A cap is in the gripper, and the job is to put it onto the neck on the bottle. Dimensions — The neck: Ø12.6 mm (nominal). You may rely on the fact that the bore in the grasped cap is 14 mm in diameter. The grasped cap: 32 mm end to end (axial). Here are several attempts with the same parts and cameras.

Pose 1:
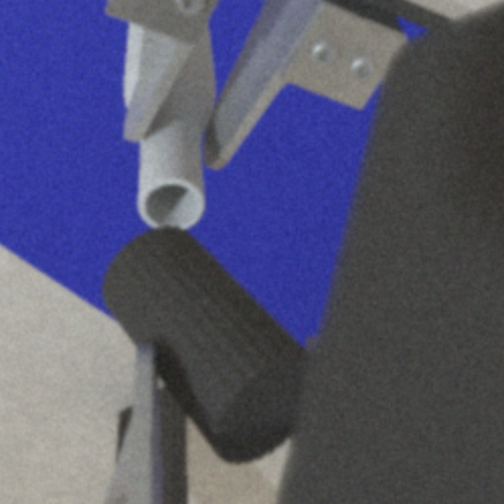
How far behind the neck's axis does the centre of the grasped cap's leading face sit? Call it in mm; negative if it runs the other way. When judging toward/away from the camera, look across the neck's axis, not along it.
-6.7

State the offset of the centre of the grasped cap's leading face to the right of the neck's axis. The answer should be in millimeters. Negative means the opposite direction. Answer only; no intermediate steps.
-3.5
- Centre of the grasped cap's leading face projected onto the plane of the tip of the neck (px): [153, 177]

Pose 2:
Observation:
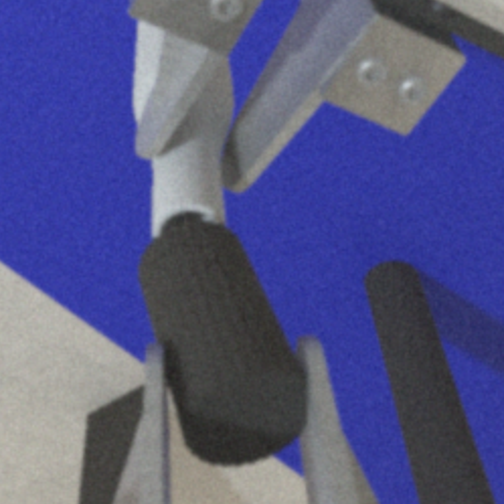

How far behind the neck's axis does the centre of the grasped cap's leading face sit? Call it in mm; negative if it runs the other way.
-0.4

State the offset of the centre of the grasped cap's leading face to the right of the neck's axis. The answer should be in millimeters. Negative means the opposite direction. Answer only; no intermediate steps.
+0.1
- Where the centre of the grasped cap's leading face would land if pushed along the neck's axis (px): [190, 232]

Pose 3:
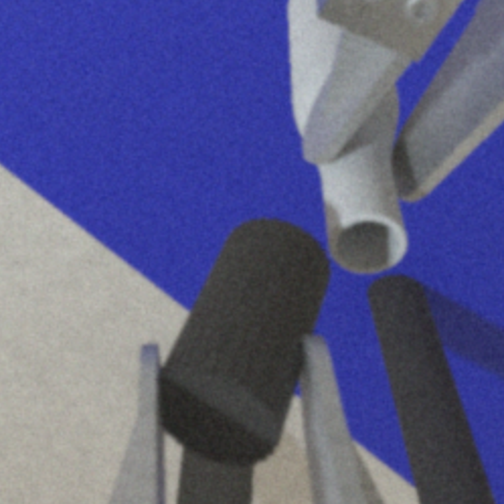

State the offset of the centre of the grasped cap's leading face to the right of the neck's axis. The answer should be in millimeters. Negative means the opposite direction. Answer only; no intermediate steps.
-14.7
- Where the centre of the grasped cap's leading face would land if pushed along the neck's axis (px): [276, 243]

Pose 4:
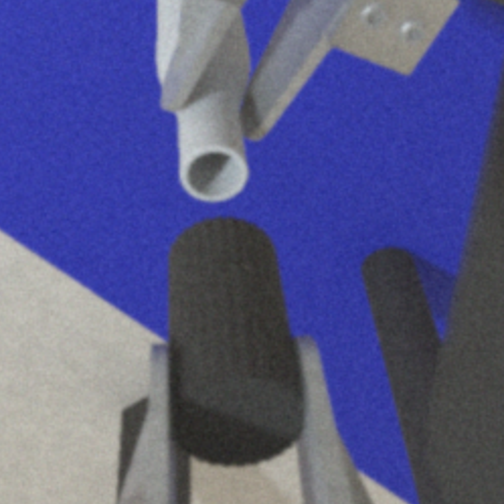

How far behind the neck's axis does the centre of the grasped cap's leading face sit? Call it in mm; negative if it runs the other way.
0.0

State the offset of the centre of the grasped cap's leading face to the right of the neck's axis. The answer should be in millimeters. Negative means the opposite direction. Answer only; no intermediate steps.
0.0
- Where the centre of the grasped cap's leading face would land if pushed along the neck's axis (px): [214, 174]

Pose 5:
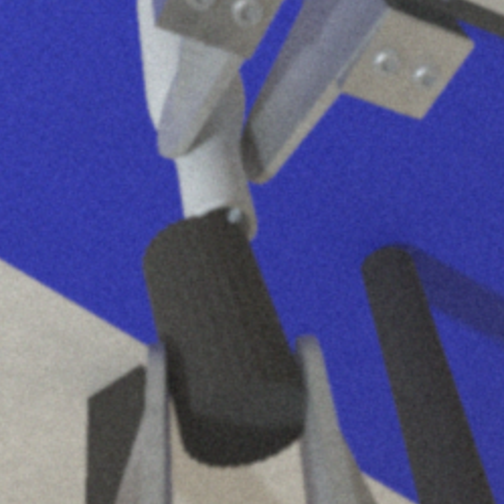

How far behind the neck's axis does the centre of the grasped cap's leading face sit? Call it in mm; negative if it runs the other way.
-6.7

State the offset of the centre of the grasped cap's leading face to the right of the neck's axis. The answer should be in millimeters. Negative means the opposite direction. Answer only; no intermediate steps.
-5.1
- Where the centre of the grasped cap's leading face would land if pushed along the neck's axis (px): [188, 205]
